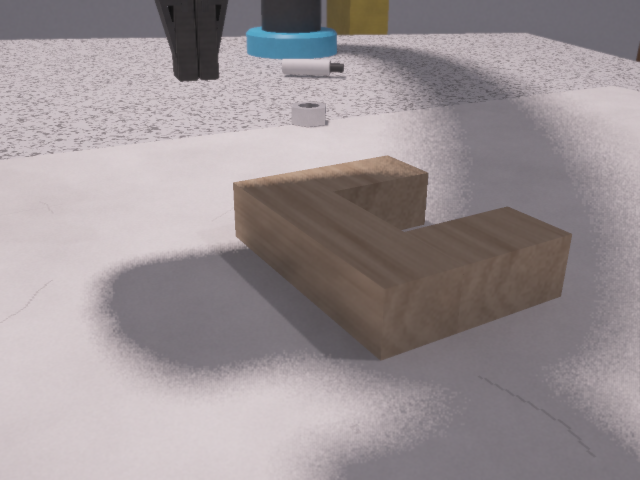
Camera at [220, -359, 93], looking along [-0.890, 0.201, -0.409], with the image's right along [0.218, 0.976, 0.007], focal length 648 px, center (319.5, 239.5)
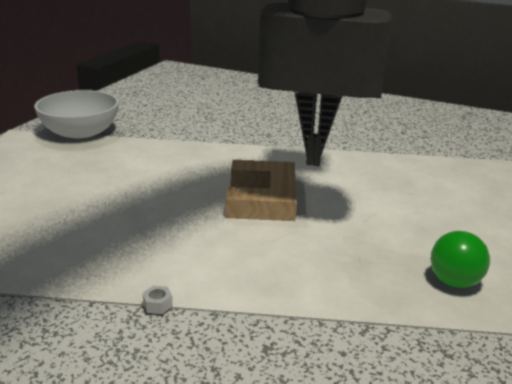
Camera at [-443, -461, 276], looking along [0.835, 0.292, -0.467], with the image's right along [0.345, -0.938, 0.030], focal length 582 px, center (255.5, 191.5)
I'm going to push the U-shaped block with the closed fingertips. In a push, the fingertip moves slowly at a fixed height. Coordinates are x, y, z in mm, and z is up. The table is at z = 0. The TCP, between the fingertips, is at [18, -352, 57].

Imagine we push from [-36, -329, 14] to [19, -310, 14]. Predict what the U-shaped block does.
It slides along with almost no turn.
